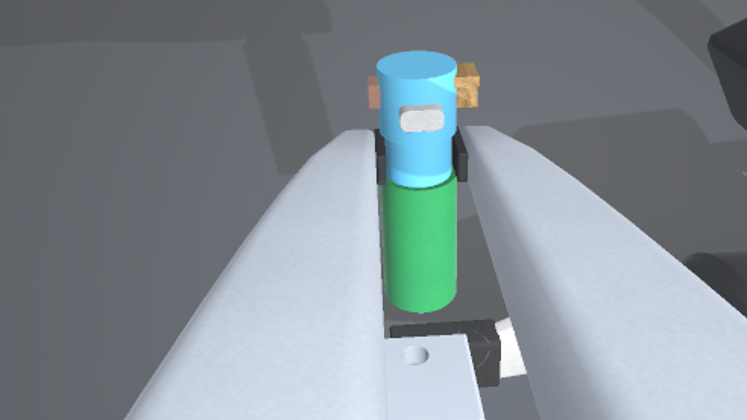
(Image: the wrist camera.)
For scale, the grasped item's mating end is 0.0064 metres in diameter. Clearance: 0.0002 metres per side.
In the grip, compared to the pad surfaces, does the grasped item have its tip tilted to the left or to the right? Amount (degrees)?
Right, 1°
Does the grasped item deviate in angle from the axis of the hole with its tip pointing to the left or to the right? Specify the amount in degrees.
Right, 1°
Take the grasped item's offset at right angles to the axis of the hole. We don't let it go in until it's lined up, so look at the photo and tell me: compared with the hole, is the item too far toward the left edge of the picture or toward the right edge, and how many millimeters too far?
Toward the right edge, 1.4 mm
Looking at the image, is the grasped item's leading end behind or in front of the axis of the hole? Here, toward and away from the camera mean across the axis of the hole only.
Behind
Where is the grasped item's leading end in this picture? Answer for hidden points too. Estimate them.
(420, 306)
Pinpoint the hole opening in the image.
(415, 355)
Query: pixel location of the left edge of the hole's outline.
(401, 355)
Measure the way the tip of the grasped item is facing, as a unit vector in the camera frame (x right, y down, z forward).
[0.02, 0.93, 0.38]
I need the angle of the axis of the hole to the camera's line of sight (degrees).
47°
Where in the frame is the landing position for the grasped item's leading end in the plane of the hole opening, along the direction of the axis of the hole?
(420, 343)
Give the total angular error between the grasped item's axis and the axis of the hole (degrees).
1°
